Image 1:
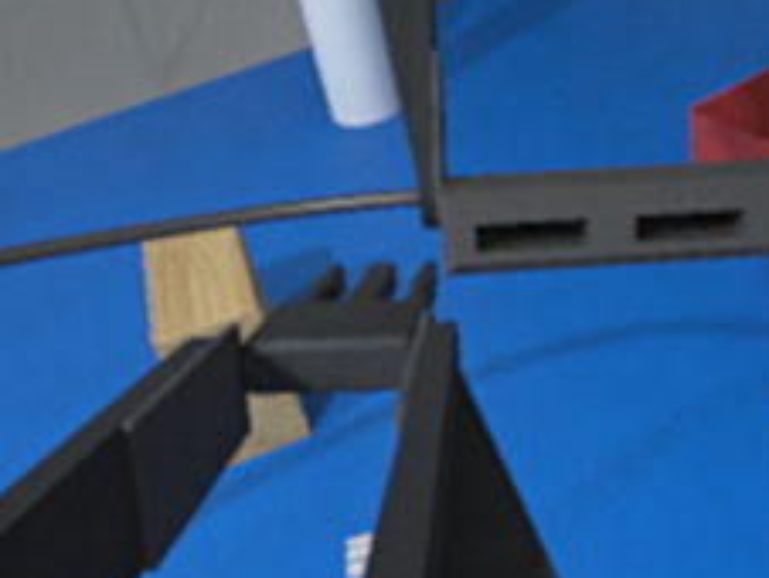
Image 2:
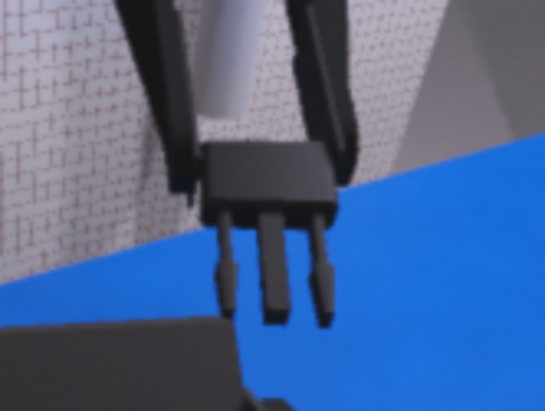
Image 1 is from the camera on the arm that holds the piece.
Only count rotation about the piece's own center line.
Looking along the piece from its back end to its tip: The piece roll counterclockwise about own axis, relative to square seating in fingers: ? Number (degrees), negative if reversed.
0
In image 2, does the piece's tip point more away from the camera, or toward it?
Toward
